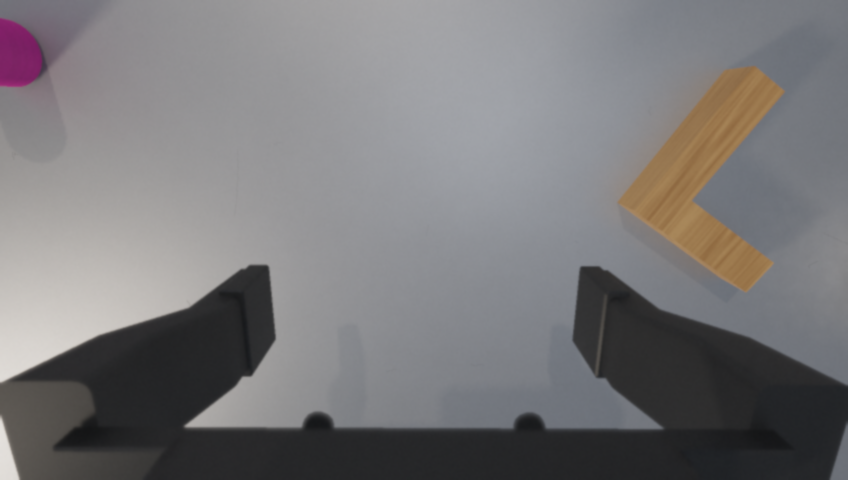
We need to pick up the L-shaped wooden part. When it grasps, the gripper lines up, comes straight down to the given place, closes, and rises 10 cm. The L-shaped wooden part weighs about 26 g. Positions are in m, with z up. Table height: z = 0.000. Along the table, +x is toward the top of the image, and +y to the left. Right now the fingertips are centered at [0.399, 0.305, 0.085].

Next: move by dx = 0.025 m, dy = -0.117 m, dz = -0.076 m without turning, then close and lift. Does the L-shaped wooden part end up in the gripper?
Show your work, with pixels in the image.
Open fingertips: [573, 187] and [781, 188]
Their height above the table: 0.009 m
Way in: clear.
The fingers overlap it by 0.010 m from their tips.
Width at the pads: 0.036 m
Once gripped, the pads press on it about 15° from head-on.
Weight: about 26 g
Center of mass: [699, 190], 0.015 m horizontally from the middle of where it's gripped
The pads can hold that.
Answer: Yes
